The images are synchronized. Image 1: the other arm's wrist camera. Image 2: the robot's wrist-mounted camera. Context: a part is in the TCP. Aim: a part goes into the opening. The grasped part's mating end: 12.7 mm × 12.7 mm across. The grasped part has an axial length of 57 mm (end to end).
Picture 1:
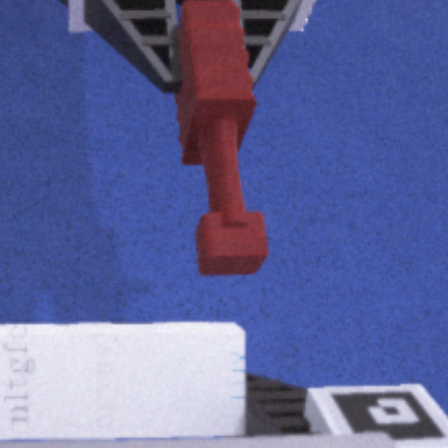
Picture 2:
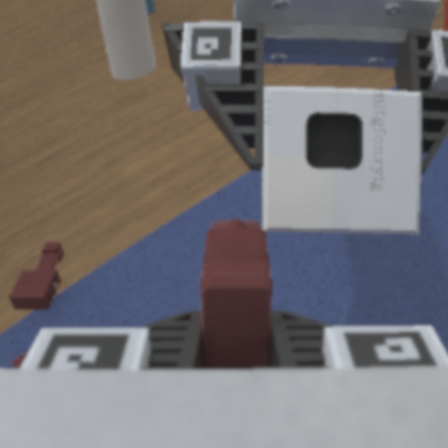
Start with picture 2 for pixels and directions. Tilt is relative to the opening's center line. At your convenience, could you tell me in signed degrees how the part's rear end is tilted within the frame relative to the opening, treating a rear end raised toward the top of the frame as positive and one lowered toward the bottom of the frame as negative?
-15°
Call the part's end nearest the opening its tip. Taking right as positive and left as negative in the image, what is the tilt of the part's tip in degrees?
-2°
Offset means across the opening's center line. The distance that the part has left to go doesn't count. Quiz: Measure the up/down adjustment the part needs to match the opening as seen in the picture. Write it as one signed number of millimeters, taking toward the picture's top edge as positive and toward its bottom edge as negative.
+27.4 mm
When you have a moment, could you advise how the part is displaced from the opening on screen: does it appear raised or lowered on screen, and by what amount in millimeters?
Lowered, 27.4 mm
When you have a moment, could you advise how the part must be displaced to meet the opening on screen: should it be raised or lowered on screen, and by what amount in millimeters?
Raised, 27.4 mm
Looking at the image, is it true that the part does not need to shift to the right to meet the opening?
No
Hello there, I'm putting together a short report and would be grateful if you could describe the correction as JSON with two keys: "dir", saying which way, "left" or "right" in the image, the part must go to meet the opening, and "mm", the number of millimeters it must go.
{"dir": "right", "mm": 26.8}
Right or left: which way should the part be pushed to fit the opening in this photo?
It should be pushed to the right.
